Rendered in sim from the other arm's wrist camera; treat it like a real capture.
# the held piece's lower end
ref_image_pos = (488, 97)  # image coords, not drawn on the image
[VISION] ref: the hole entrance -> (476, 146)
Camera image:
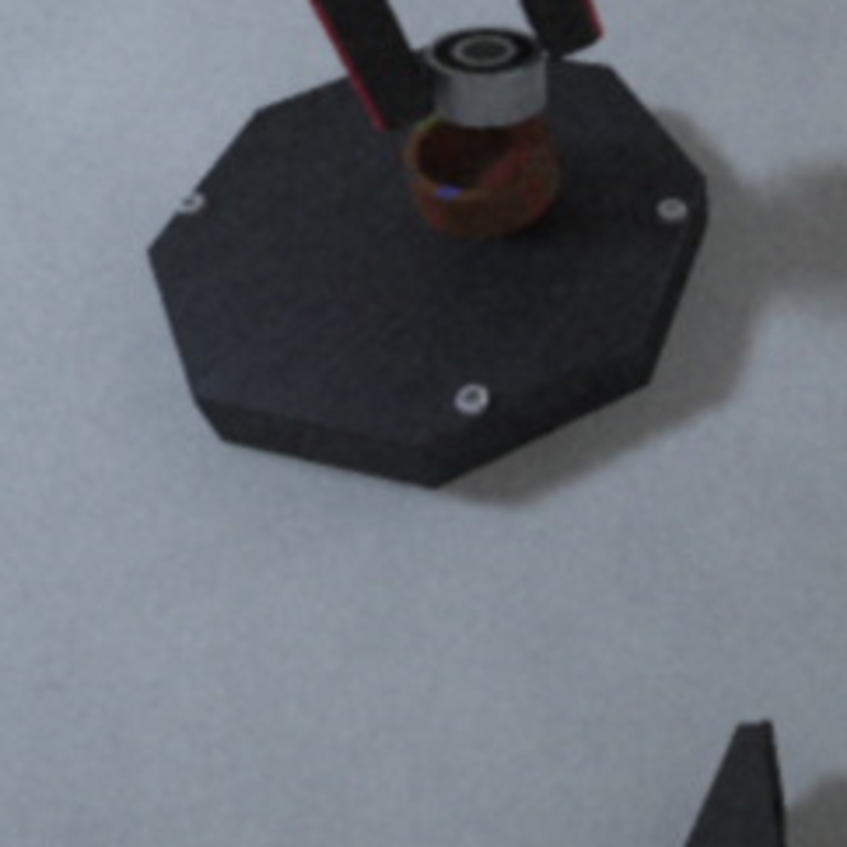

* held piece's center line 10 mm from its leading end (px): (484, 52)
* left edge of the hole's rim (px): (418, 160)
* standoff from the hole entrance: 0.010 m
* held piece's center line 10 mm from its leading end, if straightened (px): (478, 58)

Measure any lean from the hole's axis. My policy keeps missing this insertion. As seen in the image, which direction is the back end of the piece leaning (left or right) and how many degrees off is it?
Right, 9 degrees

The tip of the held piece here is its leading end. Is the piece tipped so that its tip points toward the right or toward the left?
Its tip points toward the left.

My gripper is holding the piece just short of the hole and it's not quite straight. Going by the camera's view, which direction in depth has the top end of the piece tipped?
Away from the camera

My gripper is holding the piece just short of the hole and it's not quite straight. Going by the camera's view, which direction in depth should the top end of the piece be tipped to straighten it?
Toward the camera
